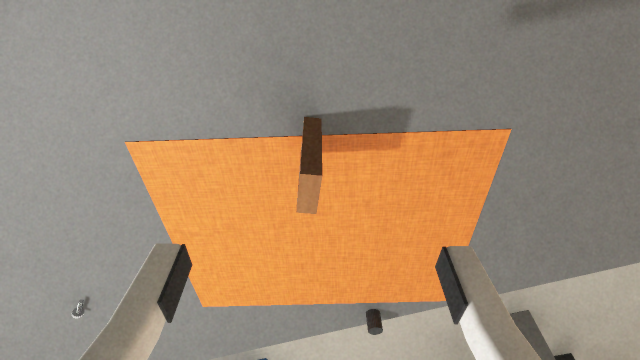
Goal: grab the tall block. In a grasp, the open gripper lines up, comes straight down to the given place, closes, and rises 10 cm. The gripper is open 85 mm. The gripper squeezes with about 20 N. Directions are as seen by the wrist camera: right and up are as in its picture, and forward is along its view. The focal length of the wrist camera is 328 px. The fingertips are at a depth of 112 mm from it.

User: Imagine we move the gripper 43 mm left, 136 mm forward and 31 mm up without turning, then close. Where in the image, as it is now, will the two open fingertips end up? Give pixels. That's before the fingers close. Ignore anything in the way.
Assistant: (204, 172) and (316, 174)

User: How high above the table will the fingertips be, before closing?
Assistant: 56 mm

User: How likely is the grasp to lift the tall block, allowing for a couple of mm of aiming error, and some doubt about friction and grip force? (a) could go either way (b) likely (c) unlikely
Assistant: c

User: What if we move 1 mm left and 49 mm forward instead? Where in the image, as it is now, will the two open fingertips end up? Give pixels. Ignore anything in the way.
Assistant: (226, 231) and (399, 233)

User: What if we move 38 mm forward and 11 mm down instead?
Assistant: (222, 259) and (408, 261)
